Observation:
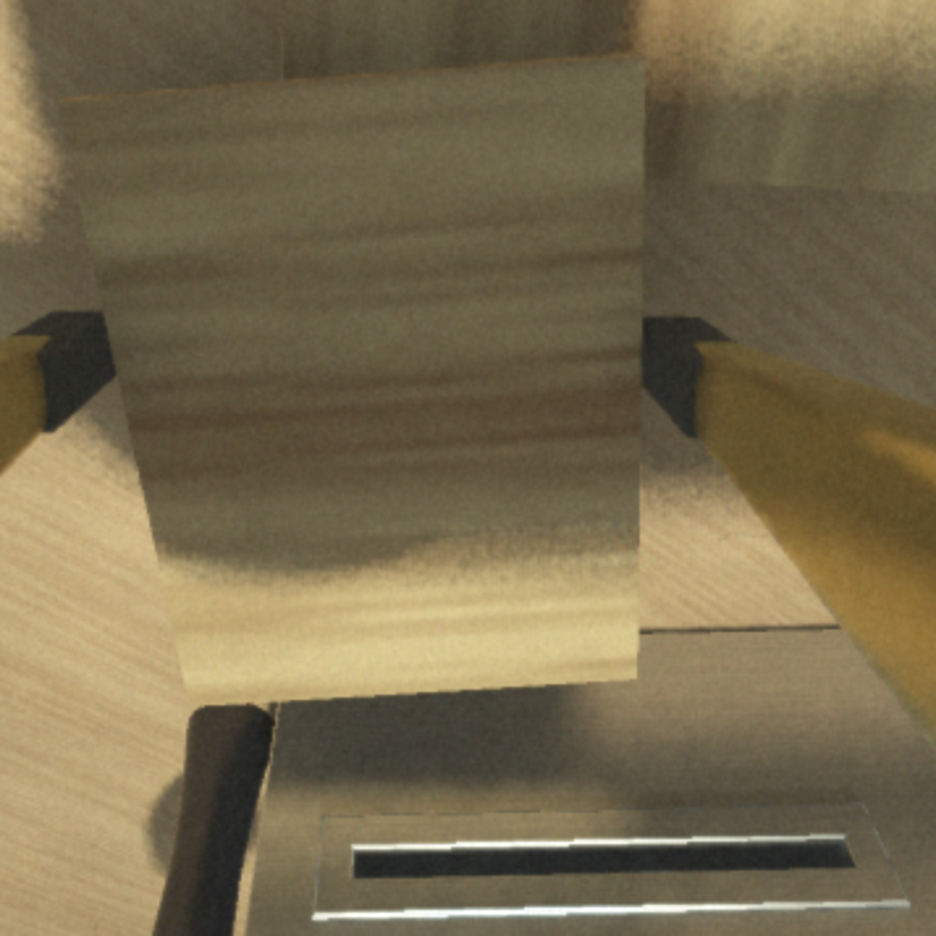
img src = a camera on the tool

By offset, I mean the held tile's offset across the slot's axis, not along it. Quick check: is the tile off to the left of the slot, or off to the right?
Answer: It's off to the left.

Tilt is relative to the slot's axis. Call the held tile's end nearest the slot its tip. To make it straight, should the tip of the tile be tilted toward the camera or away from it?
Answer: The tip should be tilted 7° away from the camera.

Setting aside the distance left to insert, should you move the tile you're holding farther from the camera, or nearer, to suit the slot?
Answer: Nearer

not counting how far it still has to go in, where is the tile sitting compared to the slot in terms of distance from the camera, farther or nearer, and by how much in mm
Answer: farther, 16.1 mm

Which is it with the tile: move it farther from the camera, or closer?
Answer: Move it closer to the camera, 16.1 mm.

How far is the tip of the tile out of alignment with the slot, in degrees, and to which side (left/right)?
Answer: 4 degrees, right

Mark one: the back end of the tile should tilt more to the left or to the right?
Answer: right
